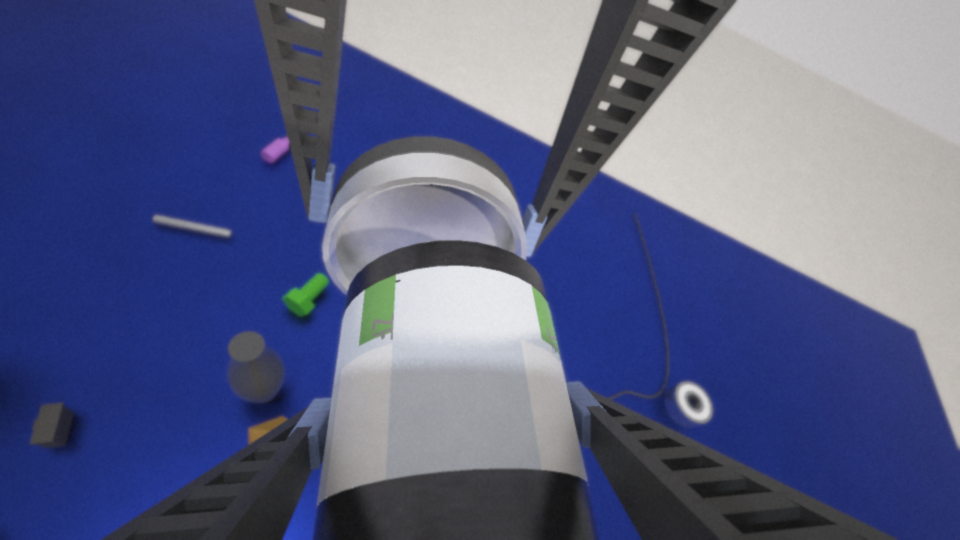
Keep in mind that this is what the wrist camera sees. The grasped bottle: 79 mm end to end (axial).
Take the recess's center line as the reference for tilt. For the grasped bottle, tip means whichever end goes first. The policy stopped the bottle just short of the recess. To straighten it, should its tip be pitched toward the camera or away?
Its tip should be pitched away from the camera.

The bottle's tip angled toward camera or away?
toward

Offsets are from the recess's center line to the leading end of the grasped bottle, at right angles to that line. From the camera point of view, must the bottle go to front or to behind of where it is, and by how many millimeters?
To behind, 8 mm

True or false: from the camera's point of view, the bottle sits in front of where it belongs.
True

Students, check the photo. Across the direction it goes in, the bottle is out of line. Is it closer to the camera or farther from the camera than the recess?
Closer

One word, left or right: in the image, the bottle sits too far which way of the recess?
right
